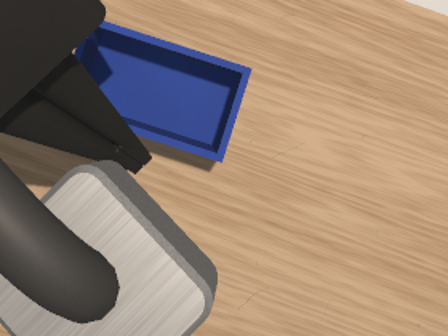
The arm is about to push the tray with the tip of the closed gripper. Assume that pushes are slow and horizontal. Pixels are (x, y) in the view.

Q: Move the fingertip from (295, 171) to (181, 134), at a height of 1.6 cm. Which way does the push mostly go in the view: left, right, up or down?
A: left

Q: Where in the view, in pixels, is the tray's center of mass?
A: (157, 88)

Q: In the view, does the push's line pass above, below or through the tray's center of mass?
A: Below it

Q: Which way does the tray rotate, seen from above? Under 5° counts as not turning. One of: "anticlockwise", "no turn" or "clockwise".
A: clockwise
